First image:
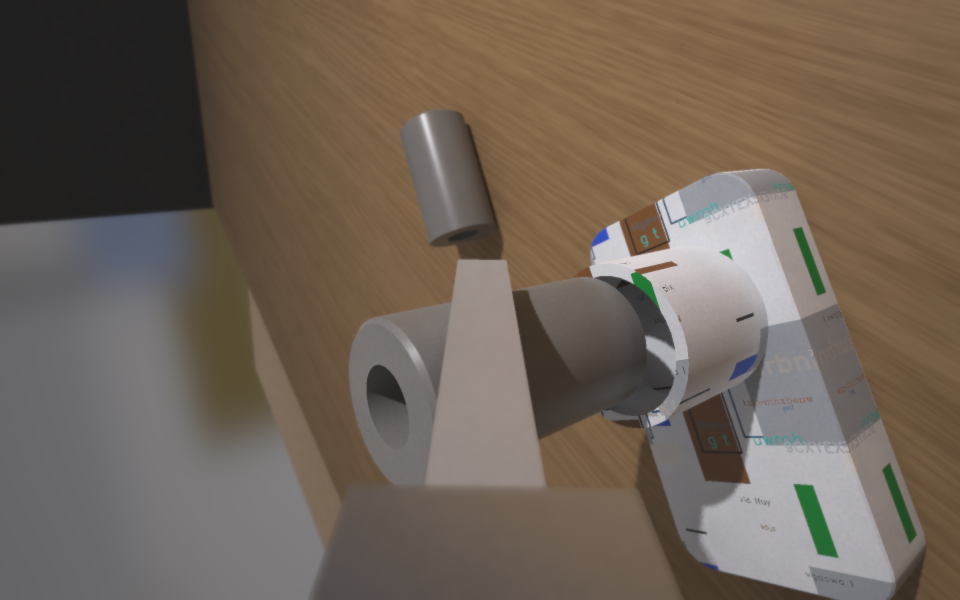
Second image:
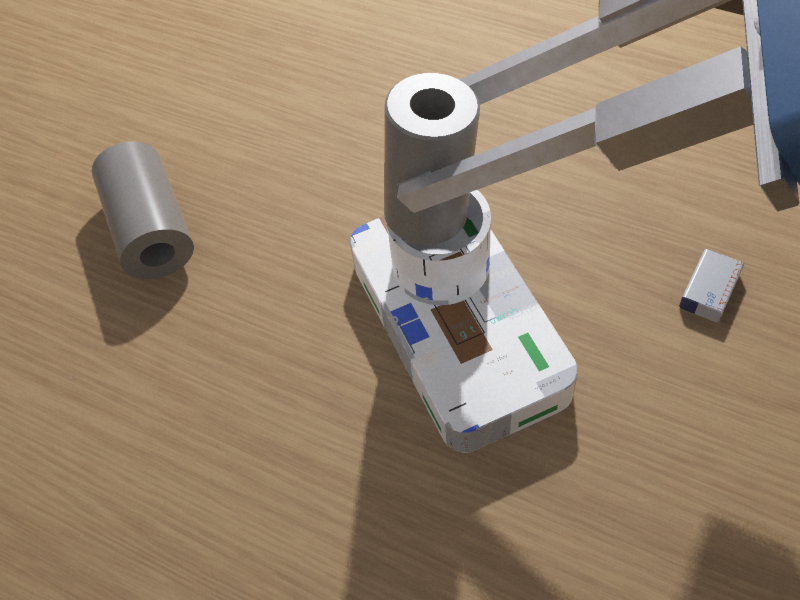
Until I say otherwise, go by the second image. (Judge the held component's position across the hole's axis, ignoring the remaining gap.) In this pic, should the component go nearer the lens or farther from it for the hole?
Nearer
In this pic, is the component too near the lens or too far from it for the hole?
Too far
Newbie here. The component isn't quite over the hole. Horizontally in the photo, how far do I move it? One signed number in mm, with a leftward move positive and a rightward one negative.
-5 mm
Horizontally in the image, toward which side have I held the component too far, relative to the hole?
The left.
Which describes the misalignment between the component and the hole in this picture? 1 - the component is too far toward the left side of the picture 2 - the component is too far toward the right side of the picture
1
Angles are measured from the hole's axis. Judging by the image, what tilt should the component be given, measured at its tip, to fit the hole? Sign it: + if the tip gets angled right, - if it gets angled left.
5°
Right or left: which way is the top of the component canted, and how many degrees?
Right, 5 degrees
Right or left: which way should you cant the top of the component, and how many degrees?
Left, 5 degrees
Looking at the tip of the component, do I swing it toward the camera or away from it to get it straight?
Away
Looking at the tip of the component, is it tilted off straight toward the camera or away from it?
Toward
